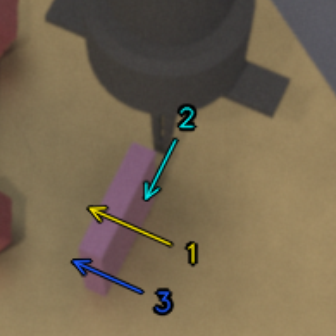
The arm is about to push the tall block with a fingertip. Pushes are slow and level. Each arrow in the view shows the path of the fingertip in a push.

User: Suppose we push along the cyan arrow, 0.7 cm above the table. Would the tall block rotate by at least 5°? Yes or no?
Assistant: No
